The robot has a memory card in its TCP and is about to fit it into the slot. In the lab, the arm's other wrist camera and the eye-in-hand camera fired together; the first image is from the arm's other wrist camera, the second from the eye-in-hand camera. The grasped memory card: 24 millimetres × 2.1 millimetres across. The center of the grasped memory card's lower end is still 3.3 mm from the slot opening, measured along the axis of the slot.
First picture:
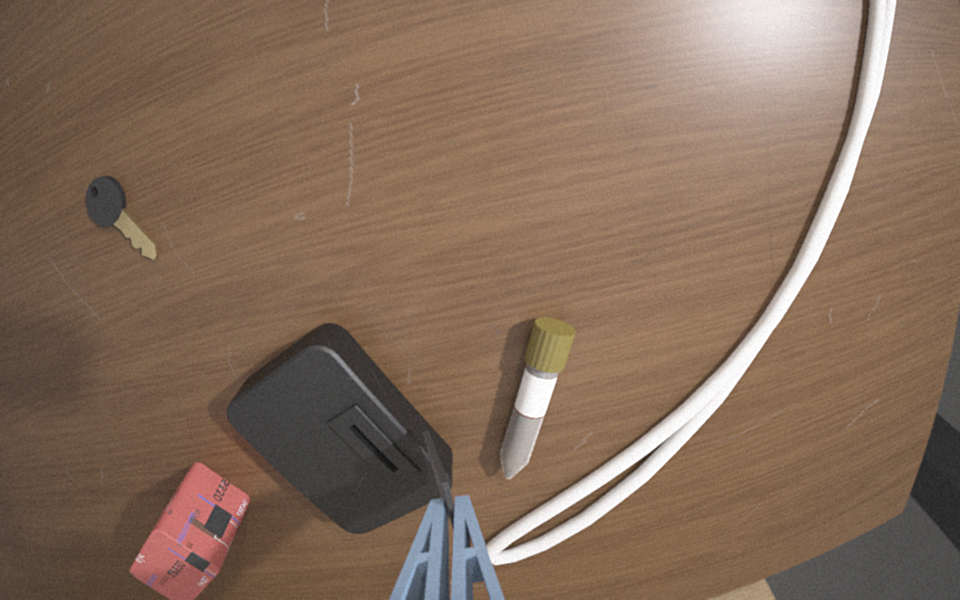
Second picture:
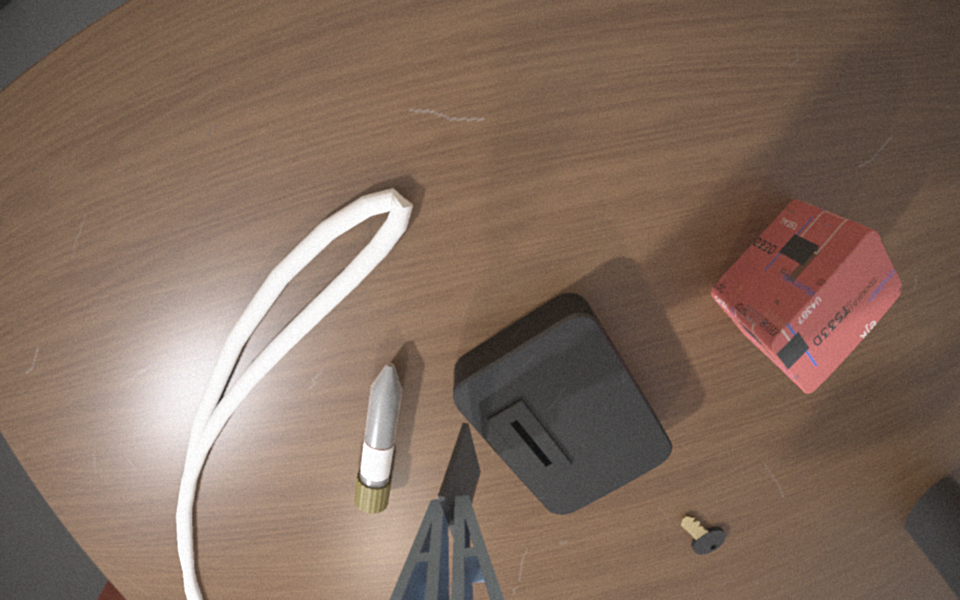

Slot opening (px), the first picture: [374, 449]
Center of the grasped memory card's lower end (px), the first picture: [433, 459]
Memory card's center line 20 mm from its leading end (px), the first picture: [445, 491]
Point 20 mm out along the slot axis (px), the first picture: [365, 487]
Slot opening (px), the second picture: [531, 444]
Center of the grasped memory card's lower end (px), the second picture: [472, 448]
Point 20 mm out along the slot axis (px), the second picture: [539, 482]
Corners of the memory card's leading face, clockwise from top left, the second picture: [462, 422], [468, 422], [481, 471], [475, 471]
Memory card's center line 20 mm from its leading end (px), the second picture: [458, 491]
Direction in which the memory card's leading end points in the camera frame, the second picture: [0.20, -0.48, 0.85]
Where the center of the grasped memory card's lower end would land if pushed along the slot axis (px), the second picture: [471, 442]
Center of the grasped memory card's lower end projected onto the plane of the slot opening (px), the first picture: [433, 453]
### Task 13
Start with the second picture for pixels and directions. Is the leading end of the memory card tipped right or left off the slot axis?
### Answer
Right
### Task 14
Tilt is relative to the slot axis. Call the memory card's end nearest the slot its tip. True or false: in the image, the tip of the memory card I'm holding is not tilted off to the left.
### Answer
True
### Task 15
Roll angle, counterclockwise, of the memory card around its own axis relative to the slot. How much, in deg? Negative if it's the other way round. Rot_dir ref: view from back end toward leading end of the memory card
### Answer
-24.8
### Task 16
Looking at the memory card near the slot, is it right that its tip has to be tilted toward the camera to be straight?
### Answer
No
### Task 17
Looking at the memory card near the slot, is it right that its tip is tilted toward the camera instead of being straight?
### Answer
Yes
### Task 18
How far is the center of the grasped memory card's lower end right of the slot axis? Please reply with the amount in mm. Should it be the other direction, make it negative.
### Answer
-21
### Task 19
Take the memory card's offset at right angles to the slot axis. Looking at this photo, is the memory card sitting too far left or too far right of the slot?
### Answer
It's sitting too far left.
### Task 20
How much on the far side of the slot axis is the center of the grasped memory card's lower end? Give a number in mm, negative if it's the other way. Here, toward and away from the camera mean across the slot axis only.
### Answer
-4
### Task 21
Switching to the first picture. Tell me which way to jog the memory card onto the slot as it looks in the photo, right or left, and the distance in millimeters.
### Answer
Left, 21 millimeters
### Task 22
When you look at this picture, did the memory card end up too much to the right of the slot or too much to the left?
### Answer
right
